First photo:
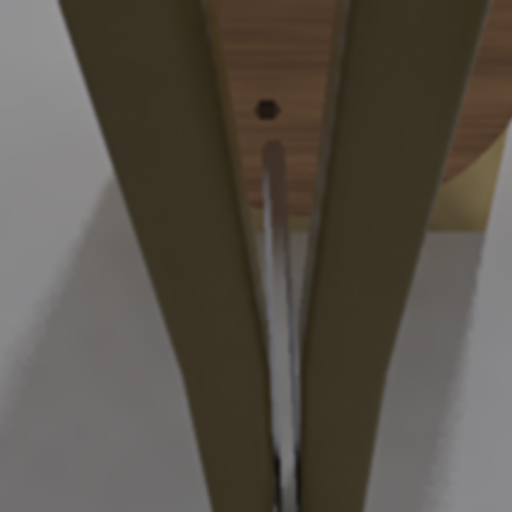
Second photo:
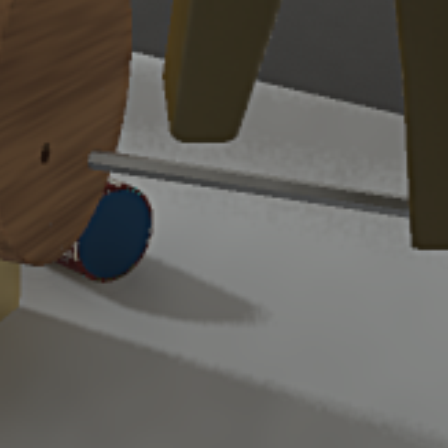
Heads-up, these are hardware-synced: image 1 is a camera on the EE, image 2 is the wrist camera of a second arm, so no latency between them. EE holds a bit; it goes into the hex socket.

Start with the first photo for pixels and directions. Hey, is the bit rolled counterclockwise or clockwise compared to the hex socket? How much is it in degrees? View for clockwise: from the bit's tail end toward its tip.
Hard to tell from this view: somewhere between 25° clockwise and 6° counterclockwise. A closer look or another angle would help.

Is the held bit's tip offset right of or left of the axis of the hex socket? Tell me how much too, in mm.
0.8 mm right

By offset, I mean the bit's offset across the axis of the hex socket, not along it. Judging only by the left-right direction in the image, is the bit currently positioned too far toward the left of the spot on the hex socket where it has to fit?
No

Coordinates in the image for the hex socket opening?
[267, 110]

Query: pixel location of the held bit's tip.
[273, 147]

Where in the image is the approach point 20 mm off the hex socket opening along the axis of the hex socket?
[268, 214]

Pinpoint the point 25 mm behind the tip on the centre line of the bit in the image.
[279, 285]

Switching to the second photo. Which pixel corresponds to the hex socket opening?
[45, 153]

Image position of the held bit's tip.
[90, 159]

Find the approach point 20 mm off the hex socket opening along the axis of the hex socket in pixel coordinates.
[166, 172]

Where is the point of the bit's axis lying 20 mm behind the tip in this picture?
[215, 177]

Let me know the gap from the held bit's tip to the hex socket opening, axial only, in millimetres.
7.3

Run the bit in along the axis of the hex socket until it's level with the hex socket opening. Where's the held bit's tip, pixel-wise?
[47, 152]

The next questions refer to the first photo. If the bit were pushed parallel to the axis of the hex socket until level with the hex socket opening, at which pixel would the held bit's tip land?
[272, 110]
